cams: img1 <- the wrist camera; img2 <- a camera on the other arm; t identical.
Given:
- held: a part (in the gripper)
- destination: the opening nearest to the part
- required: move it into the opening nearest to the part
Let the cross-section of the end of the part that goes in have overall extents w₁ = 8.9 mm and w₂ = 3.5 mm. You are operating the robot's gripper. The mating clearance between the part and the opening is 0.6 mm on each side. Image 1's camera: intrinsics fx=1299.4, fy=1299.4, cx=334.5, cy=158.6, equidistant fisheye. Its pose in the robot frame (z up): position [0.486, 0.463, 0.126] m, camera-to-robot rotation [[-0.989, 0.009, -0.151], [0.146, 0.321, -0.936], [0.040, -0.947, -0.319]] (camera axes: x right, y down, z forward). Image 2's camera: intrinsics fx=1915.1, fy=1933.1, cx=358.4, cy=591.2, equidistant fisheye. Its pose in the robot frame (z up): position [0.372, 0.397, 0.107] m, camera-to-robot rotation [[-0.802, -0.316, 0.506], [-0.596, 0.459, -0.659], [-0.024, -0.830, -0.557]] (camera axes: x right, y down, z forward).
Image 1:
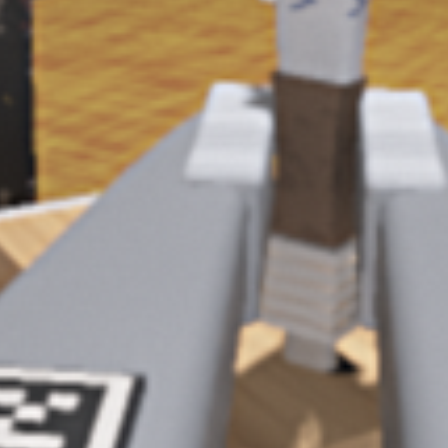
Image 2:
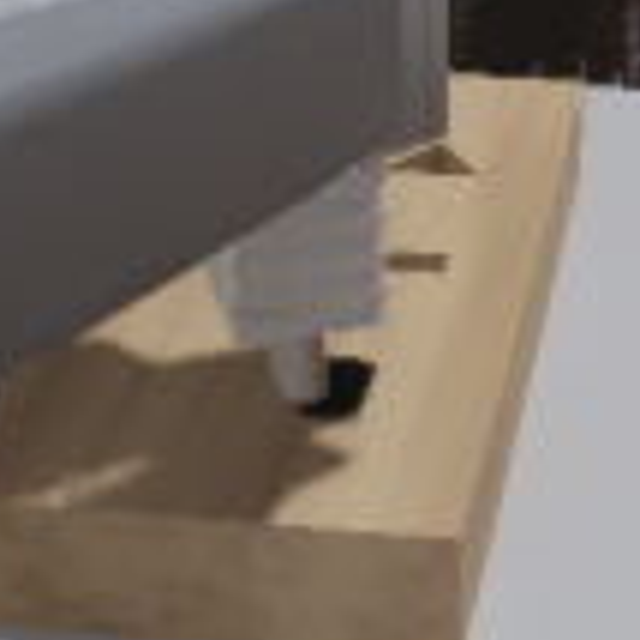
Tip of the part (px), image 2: x=297, y=378
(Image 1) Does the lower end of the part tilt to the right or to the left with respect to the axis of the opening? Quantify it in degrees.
0 degrees
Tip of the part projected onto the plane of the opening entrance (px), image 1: x=309, y=362
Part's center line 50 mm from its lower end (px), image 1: x=320, y=37
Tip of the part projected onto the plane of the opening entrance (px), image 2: x=297, y=380
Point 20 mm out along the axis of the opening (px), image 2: x=328, y=153
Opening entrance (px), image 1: x=330, y=359
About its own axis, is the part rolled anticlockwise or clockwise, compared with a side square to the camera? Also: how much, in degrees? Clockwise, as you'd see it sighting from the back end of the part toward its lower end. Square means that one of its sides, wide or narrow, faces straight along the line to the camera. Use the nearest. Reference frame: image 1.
Unclear from this view: probably between 57 degrees clockwise and 23 degrees clockwise. I'd look again from closer, or from another side.
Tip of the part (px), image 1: x=309, y=361
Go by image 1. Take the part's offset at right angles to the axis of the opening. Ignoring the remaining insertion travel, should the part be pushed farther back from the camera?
Yes.
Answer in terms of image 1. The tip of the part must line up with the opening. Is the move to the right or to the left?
Right
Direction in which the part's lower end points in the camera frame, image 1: [-0.04, 0.95, 0.32]
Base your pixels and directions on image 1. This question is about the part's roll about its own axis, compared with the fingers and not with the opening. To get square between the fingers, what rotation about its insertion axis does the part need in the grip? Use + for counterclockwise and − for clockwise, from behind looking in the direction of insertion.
31°
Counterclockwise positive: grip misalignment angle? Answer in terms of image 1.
-31°
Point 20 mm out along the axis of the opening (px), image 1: x=335, y=237
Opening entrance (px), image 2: x=336, y=386
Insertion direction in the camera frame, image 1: [-0.04, 0.95, 0.32]
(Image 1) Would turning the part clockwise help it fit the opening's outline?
Yes.
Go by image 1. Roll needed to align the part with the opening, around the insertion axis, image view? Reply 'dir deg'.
cw 25
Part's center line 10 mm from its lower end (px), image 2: x=292, y=265
